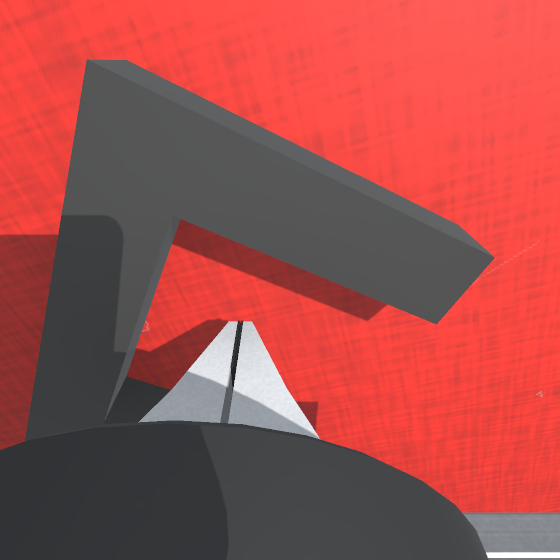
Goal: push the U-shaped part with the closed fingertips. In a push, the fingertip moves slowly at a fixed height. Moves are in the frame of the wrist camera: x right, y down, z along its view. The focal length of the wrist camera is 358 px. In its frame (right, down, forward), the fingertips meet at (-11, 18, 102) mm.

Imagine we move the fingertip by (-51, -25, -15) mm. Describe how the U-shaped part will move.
It slides, and turns counterclockwise by about 15° (seen from above).
